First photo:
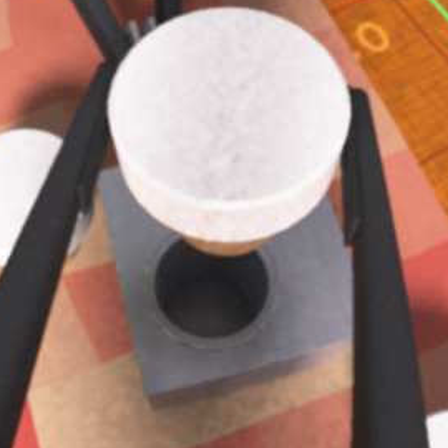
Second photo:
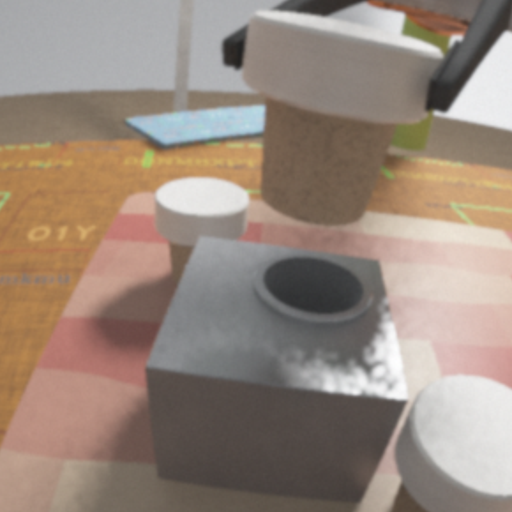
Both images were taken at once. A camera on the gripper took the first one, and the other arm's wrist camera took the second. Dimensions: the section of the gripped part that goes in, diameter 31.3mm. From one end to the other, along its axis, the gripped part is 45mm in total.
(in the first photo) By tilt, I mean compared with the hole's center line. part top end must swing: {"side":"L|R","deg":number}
{"side":"R","deg":3}
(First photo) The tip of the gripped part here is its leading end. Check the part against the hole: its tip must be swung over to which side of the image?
Left
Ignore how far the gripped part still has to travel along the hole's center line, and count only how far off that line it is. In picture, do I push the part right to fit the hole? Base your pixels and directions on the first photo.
No
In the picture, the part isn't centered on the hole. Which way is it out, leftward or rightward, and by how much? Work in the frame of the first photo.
Rightward, 0.7 mm
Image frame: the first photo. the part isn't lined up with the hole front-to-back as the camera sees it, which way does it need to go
forward, toward the camera
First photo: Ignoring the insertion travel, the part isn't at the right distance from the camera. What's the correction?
Bring it closer to the camera.
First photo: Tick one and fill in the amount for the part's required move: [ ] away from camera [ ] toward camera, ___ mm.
Toward camera, 11.1 mm
